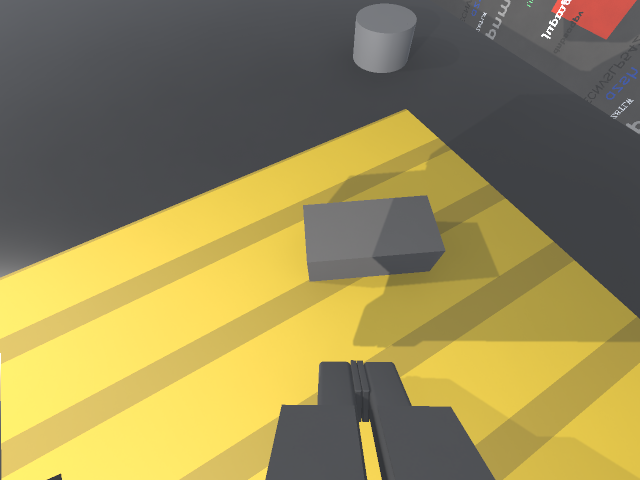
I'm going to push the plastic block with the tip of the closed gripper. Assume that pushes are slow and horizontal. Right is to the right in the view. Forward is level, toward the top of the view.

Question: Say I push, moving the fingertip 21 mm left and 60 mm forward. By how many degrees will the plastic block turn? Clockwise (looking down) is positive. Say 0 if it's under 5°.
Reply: 25

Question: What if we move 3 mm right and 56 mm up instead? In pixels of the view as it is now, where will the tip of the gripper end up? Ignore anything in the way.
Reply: (390, 353)

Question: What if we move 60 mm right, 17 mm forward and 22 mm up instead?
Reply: (522, 316)

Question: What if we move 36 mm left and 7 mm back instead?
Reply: (267, 393)

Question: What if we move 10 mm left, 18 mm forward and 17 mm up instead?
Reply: (331, 319)

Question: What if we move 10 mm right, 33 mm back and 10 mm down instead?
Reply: (386, 469)

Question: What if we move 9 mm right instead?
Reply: (377, 373)
